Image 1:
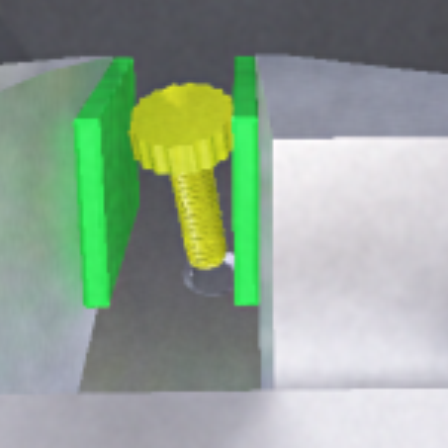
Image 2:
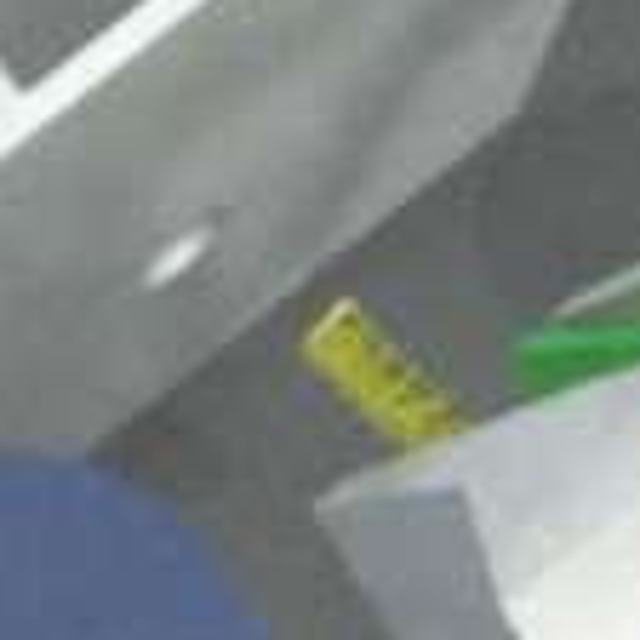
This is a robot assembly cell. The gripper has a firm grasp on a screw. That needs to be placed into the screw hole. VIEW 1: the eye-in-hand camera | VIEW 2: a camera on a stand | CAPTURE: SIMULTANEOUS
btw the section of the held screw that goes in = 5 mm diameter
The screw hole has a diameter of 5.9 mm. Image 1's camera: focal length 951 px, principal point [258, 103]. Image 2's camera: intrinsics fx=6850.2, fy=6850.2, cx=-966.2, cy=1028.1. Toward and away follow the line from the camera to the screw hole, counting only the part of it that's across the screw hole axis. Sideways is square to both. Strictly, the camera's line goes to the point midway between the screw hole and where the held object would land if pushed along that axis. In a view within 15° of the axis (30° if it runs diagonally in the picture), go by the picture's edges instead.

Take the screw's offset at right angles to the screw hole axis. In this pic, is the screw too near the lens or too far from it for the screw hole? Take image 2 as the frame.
Too near

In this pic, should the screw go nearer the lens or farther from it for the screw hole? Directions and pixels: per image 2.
Farther

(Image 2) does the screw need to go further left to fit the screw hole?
yes

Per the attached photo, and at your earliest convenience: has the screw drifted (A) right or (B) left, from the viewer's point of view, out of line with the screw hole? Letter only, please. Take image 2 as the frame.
A

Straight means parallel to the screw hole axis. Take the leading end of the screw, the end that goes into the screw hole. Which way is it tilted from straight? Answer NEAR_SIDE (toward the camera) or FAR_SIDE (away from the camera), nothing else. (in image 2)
NEAR_SIDE

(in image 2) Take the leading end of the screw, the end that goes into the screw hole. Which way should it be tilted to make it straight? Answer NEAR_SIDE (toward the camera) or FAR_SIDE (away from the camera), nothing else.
FAR_SIDE

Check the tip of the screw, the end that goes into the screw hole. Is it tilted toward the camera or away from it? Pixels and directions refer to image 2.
Toward the camera
